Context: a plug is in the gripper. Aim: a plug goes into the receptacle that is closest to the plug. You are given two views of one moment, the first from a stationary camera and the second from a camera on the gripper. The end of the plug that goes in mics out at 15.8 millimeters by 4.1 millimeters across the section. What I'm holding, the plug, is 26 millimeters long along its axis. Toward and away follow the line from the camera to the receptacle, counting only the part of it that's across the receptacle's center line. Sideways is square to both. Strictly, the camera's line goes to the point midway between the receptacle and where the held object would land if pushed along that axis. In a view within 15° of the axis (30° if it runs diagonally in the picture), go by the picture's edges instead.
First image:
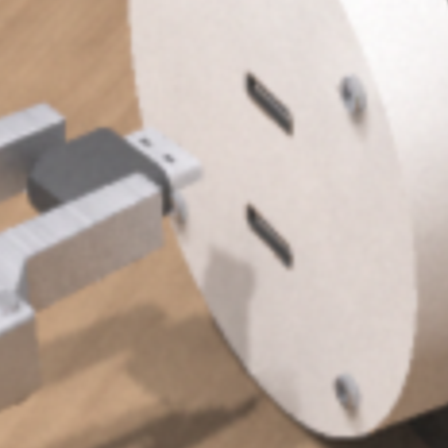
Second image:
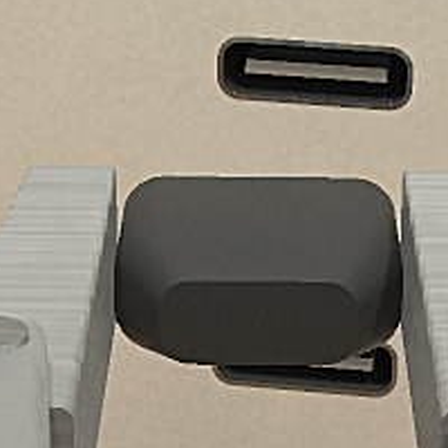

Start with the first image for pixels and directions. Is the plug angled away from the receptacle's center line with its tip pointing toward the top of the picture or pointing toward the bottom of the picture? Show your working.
Tip at [176, 152]
20 mm back along its center line: [79, 194]
If it were straight, that would be at [71, 184]
The difference has a component of 12.3 px toward the bottom of the picture
At about 5.91 px/mm, that's 12.3 / 5.91 = 2.1 mm
Its rear end leans asin(2.1 / 20) = 6° that way, so its tip points toward the top of the picture
Answer: Up
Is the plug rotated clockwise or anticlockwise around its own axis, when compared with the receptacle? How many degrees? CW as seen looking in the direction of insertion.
Anticlockwise, 1°
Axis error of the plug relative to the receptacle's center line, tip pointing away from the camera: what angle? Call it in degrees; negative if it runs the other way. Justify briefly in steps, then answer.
If it were straight, the plug would be seen about 68° from end-on
It's seen about 62° from end-on
Its rear end leans 68 - 62 = 6° nearer to the camera, so its tip points further from the camera
Answer: 6
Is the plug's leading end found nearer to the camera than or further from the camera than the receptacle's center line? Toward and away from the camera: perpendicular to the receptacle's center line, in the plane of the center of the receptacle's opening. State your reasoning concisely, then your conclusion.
The first image: tip at [176, 152], receptacle at [268, 103]
The second image: tip at [259, 196], receptacle at [314, 73]
Let g be the gap along the axis, d the offset away from the first image's camera, and s the offset downward in the first image
s ≈ 3.5 mm
In the first image it looks 17.7 mm out along the axis: 0.91 g + 0.41 d = 17.7
In the second image it looks 11.2 mm out along the axis: 0.3 g + 0.81 d + 0.5 s = 11.2
Solving: g = 17.0 mm, d = 5.4 mm
Answer: Further
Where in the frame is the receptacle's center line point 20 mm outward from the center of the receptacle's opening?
[166, 134]
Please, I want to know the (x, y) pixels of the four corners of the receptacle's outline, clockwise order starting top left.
[246, 70], [292, 114], [291, 138], [246, 93]
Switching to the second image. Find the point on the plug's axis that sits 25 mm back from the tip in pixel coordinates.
[258, 317]
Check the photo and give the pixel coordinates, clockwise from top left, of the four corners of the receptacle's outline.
[223, 40], [408, 53], [405, 106], [222, 92]
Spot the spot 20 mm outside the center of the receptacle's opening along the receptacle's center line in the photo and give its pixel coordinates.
[282, 141]
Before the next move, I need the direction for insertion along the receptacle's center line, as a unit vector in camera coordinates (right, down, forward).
[0.13, -0.36, 0.92]
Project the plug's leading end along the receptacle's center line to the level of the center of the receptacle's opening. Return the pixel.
[288, 135]
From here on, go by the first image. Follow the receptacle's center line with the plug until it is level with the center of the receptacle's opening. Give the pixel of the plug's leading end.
[262, 126]
